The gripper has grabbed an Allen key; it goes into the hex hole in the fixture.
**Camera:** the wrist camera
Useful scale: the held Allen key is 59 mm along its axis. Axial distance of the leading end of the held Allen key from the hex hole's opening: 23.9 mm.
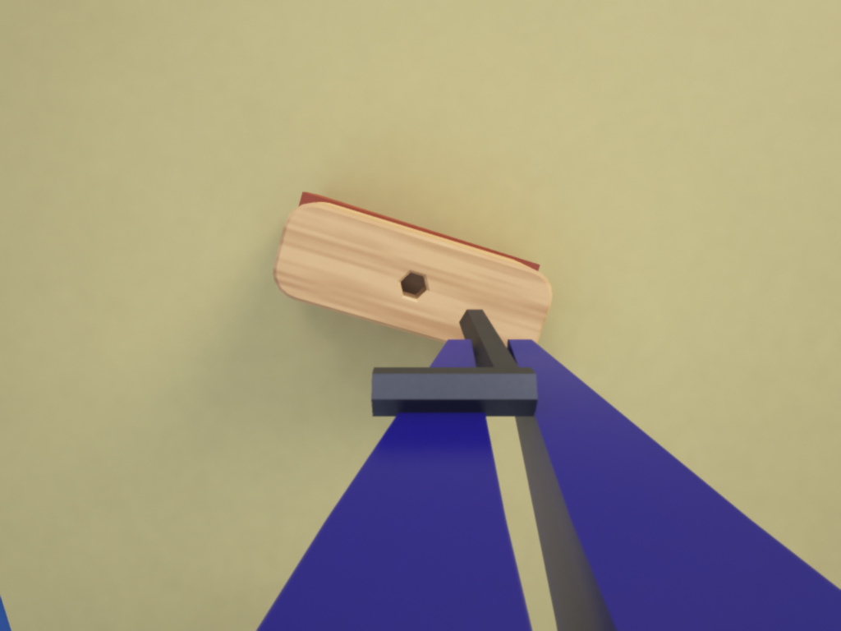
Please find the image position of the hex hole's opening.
[413, 286]
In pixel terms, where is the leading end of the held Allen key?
[474, 322]
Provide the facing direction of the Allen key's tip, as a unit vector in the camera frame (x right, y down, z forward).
[0.00, -0.17, 0.99]
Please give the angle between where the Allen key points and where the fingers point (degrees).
16.6
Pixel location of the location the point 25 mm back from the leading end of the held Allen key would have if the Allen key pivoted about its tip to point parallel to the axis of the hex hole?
[493, 348]
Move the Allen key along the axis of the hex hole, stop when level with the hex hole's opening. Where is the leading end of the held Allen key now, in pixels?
[461, 304]
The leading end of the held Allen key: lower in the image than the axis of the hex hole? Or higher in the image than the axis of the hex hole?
Lower
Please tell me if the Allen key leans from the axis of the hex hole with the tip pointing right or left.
Right
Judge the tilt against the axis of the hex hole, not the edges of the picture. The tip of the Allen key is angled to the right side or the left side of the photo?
It is angled to the right side.
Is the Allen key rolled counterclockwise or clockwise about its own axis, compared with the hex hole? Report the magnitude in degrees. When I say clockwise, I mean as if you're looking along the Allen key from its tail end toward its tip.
17.0° counterclockwise
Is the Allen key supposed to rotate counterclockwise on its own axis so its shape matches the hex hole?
No
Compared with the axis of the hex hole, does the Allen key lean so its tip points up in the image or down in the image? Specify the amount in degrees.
1.3° down
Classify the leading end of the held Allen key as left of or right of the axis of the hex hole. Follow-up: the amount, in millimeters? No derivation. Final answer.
13 mm right
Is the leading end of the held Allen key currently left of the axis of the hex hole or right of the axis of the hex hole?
Right
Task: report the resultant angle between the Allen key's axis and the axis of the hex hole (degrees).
3.7
